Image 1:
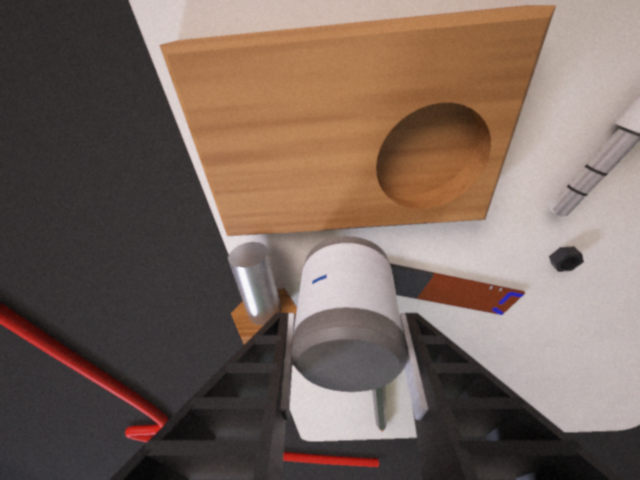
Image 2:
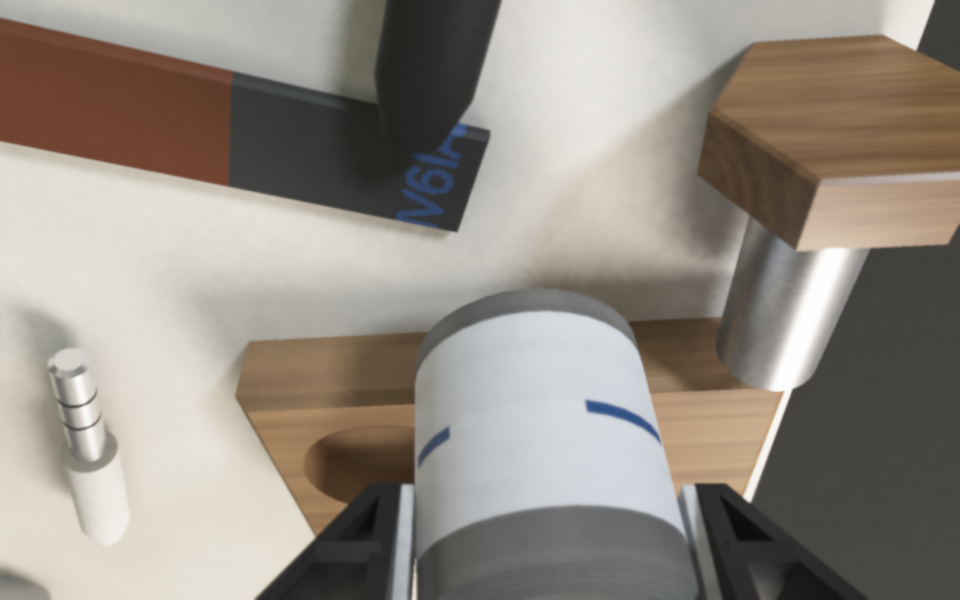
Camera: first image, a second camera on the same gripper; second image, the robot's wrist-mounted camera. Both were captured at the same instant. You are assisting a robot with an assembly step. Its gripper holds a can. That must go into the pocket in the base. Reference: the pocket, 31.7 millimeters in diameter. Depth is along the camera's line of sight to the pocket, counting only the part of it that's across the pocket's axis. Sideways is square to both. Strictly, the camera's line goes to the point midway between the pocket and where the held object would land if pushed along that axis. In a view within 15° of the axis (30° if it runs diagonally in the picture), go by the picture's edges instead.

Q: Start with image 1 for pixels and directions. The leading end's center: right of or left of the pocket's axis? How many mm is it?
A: 34.5 mm left
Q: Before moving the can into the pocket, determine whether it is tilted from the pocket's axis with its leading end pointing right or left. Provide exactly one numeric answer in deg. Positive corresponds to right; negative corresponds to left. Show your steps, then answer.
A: Leading end at (346, 266)
30 mm back along its center line: (347, 340)
If it were straight, that would be at (354, 340)
The difference has a component of 5.8 px left
At about 3.49 px/mm, that's 5.8 / 3.49 = 1.7 mm
Its back end leans asin(1.7 / 30) = 3° that way, so its leading end points right
Answer: 3
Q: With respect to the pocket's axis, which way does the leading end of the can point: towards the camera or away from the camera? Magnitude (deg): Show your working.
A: Leading end at (346, 266)
30 mm back along its center line: (347, 340)
If it were straight, that would be at (354, 340)
The difference has a component of 1.6 px towards the camera
At about 2.16 px/mm, that's 1.6 / 2.16 = 0.7 mm
Its back end leans asin(0.7 / 30) = 1° that way, so its leading end points away from the camera
Answer: 1° away
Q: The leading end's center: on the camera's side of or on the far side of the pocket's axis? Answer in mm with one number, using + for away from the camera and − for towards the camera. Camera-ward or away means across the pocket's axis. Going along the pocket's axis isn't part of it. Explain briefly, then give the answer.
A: Image 1: leading end at (346, 266), pocket at (432, 162)
Image 2: leading end at (524, 351), pocket at (391, 472)
Let g be the gap along the axis, d the offset away from image 1's camera, and s the offset to the right in image 1
s ≈ -34.5 mm
In image 1 it looks 12.9 mm out along the axis: 0.51 g + 0.8 d + 0.31 s = 12.9
In image 2 it looks -17.5 mm out along the axis: 0.88 g - 0.42 d + 0.23 s = -17.5
Solving: g = 2.5 mm, d = 27.9 mm
Answer: 27.9
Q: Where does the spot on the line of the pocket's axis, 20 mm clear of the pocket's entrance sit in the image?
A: (457, 198)
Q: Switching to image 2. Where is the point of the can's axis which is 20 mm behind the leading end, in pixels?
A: (540, 481)
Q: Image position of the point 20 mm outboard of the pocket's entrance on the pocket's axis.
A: (381, 582)
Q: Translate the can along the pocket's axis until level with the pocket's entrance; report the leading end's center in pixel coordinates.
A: (523, 338)
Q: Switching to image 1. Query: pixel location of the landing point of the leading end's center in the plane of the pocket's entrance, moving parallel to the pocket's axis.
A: (346, 261)
